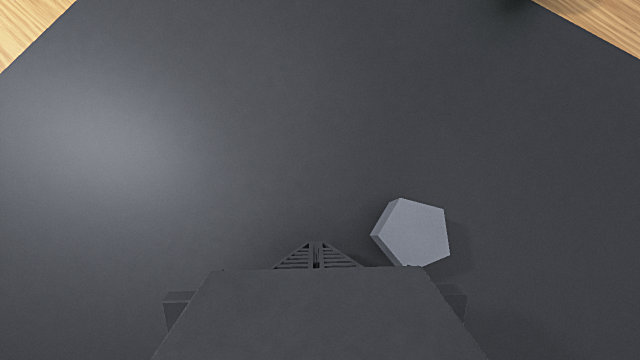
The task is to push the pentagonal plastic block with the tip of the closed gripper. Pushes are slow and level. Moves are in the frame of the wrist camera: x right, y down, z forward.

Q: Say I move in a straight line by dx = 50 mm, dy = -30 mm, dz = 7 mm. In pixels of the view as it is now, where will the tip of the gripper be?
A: (404, 197)

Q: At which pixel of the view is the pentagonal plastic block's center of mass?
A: (408, 233)

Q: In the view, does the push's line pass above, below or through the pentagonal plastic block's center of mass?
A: Above it

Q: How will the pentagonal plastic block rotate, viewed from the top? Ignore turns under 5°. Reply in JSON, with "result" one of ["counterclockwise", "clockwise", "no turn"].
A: {"result": "clockwise"}
